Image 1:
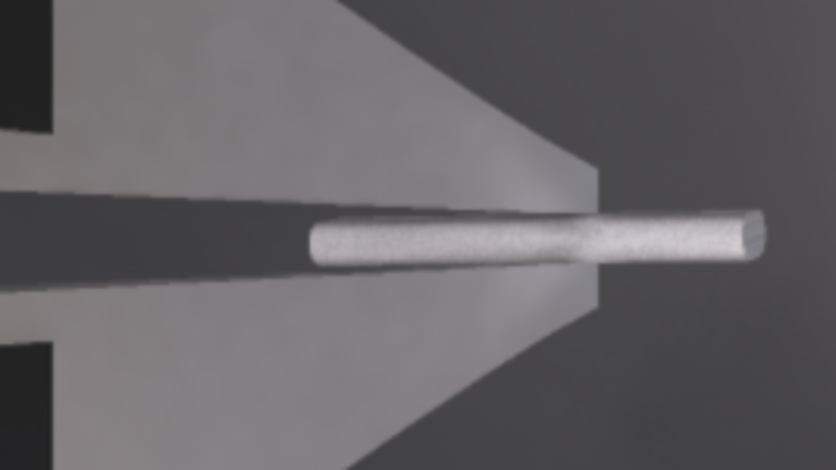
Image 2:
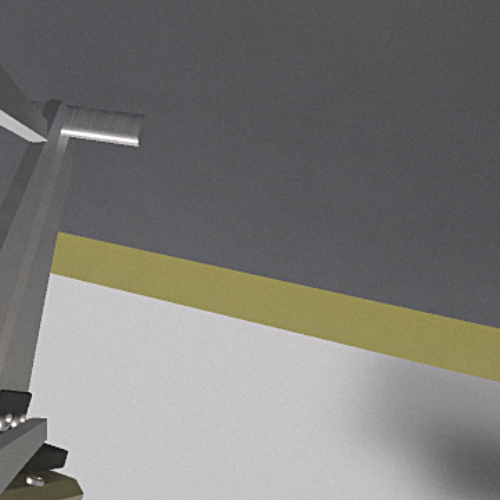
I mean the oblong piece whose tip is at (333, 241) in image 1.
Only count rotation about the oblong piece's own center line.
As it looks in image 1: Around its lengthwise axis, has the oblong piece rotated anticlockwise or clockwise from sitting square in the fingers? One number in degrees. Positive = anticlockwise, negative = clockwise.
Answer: 6
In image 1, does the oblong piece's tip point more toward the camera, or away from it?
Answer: away
